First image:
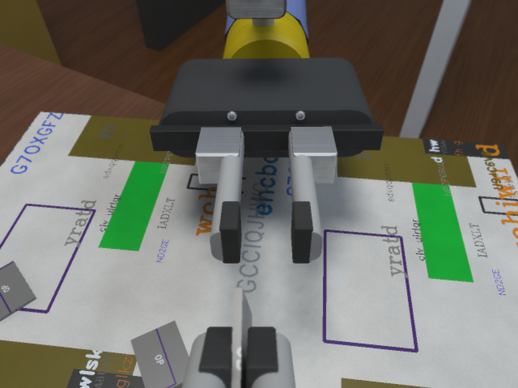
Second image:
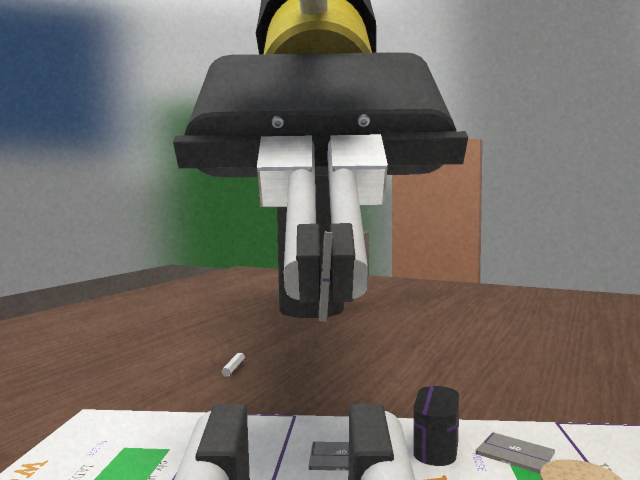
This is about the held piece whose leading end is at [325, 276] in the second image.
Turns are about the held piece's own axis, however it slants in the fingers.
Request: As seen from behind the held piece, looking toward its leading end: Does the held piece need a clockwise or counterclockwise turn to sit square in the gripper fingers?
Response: Clockwise

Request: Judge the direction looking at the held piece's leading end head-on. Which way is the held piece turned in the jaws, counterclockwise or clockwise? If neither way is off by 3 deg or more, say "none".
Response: Clockwise

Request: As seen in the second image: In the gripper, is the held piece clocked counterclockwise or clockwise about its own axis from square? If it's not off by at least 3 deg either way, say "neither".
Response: Clockwise
